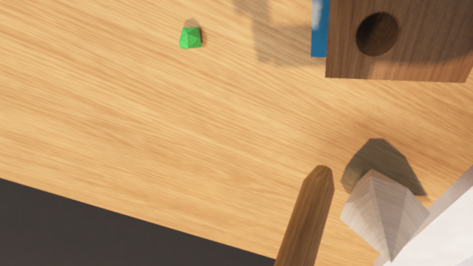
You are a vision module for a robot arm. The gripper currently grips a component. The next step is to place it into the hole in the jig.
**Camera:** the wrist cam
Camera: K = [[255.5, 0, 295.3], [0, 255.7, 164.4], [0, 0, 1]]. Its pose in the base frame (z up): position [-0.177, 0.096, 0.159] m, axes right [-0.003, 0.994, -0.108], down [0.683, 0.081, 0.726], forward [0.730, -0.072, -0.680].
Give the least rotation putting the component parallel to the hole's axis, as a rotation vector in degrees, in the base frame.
[-12, -14, 0]
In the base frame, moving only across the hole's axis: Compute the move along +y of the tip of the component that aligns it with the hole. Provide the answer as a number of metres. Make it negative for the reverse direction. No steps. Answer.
0.0168
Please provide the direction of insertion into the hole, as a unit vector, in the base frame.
[0.00, 0.00, -1.00]
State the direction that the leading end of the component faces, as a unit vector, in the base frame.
[-0.25, 0.21, -0.95]
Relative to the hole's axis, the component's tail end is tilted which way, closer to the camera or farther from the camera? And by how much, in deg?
12.0° farther
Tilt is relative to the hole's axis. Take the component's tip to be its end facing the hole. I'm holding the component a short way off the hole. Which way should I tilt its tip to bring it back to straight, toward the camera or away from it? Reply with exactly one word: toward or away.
away
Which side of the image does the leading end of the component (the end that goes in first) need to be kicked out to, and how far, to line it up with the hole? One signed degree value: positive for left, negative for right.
14.8°
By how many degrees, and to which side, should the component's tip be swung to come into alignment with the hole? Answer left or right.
14.8 degrees, left
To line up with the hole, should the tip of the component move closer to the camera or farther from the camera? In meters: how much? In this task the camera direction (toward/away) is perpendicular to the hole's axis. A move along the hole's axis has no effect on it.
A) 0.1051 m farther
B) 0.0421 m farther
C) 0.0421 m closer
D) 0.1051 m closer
C
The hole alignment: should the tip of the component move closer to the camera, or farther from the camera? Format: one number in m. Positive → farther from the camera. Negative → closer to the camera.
-0.0421
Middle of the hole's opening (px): [377, 36]
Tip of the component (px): [323, 169]
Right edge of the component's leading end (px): [332, 170]
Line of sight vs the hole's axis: 22.1°
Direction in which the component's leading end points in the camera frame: [0.31, -0.84, 0.45]
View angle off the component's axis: 62.4°
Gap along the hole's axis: 0.0336 m
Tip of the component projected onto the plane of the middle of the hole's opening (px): [325, 124]
